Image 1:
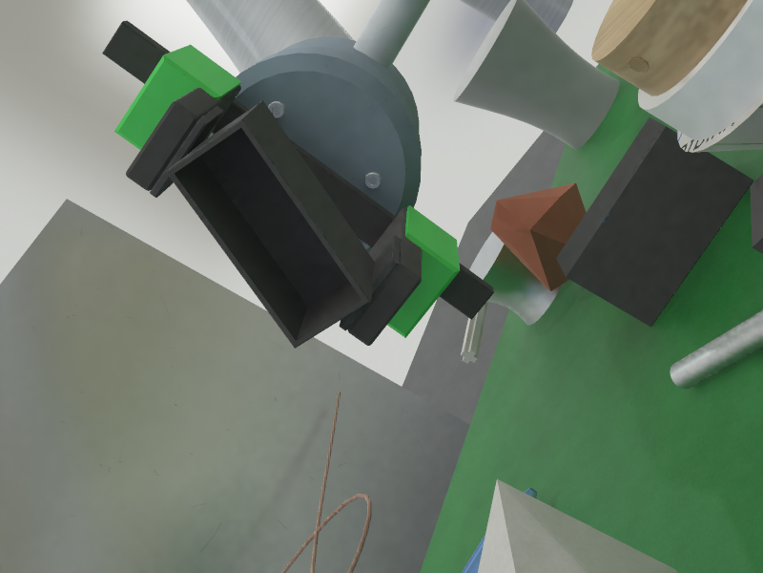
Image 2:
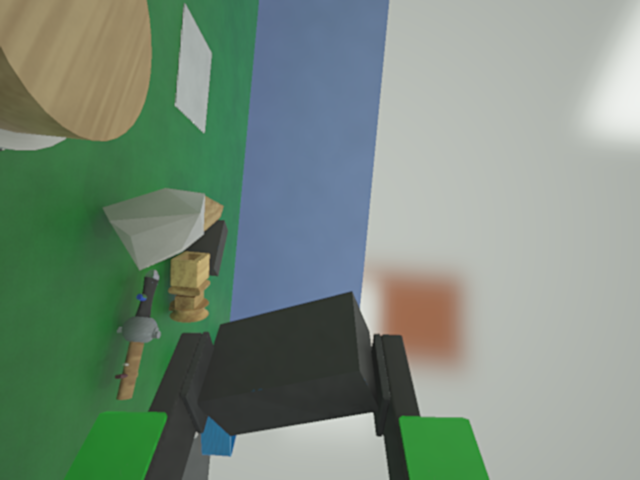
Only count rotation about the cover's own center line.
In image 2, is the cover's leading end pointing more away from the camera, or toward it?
away
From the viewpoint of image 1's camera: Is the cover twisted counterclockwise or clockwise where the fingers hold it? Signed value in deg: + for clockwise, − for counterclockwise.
20
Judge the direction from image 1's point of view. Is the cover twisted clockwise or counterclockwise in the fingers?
clockwise
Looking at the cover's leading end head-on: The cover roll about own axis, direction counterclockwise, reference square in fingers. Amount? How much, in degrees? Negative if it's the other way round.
-20
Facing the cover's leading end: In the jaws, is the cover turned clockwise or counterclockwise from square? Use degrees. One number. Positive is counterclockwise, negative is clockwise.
-20
